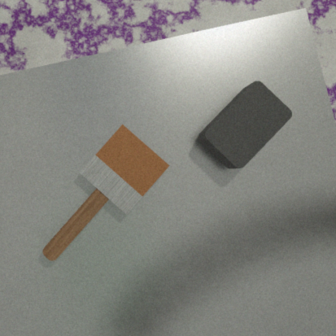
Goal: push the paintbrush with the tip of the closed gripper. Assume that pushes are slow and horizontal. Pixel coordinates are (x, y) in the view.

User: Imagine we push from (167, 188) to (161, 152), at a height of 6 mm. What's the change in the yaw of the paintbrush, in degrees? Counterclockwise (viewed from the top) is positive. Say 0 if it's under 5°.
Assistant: 17
